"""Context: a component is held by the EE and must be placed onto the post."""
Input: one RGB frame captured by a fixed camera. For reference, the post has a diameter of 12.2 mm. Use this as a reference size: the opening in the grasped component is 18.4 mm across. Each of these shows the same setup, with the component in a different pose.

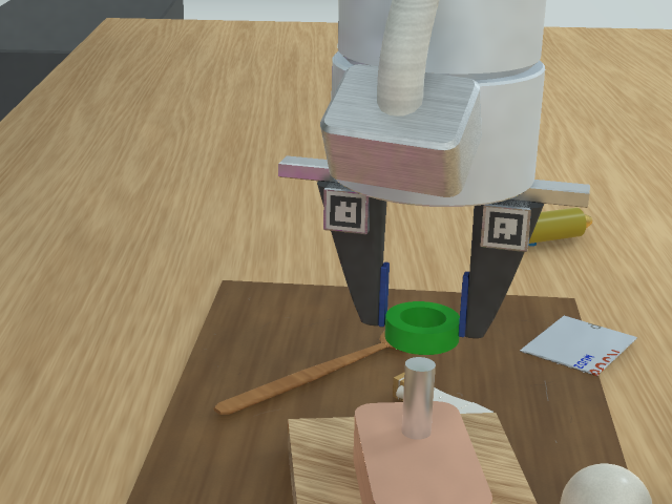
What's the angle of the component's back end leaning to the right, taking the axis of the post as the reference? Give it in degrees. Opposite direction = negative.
0
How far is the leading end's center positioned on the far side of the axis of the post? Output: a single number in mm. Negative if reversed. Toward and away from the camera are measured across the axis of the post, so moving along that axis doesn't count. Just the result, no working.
0.0
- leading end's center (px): (421, 338)
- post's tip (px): (420, 364)
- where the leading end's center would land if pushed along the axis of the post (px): (420, 364)
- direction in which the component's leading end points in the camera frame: [-0.02, 0.92, 0.38]

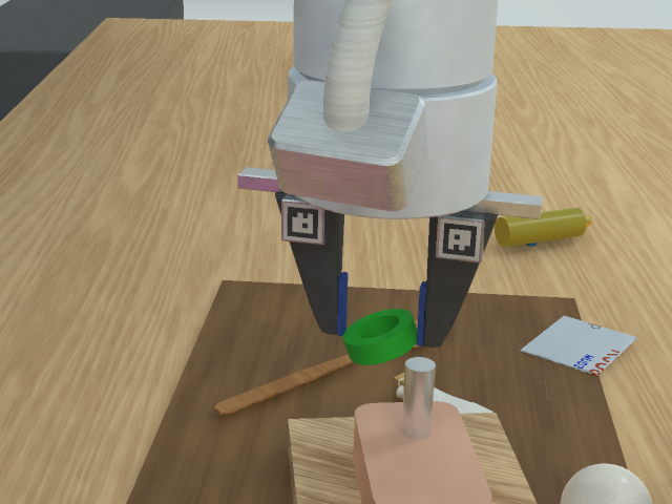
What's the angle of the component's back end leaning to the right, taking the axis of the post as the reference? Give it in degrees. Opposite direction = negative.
-20
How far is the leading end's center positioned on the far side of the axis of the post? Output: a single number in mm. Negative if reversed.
2.5
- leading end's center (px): (384, 346)
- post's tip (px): (420, 364)
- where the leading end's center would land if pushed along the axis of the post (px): (383, 359)
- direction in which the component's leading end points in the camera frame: [0.32, 0.89, 0.32]

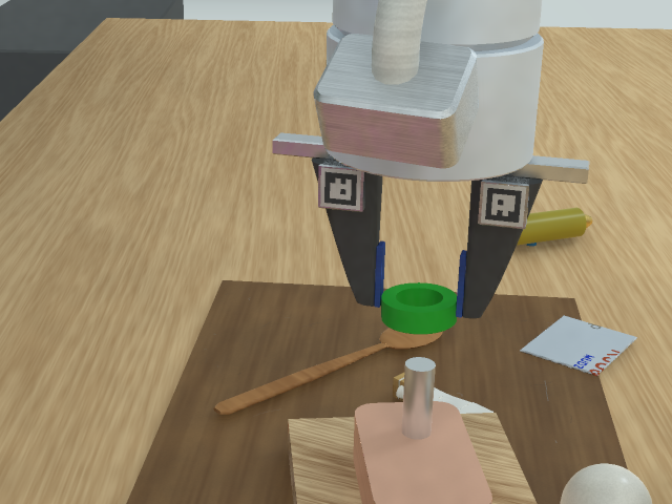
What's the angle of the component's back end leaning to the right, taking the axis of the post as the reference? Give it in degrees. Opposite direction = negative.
-2
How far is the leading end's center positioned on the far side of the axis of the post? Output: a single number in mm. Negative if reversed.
-3.7
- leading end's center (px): (419, 318)
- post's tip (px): (420, 364)
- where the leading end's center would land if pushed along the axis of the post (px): (416, 368)
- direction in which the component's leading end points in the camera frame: [0.01, 0.94, 0.35]

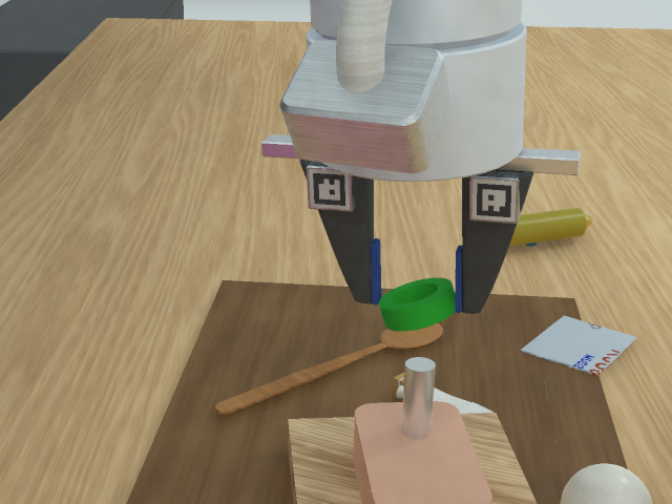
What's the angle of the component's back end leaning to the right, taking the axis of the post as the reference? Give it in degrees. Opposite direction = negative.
-19
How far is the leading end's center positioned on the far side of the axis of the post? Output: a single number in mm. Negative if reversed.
-6.0
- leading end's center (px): (421, 314)
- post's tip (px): (420, 364)
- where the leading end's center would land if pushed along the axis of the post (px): (418, 371)
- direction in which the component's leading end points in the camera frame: [0.29, 0.92, 0.27]

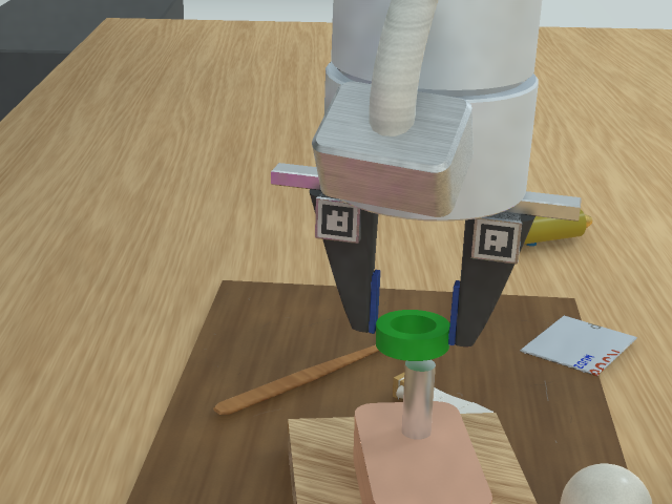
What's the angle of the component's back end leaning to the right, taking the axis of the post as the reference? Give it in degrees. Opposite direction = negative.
-1
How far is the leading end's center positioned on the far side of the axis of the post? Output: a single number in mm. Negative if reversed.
0.7
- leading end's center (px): (412, 345)
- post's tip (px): (420, 364)
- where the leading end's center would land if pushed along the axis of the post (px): (411, 362)
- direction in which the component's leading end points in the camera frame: [-0.01, 0.94, 0.35]
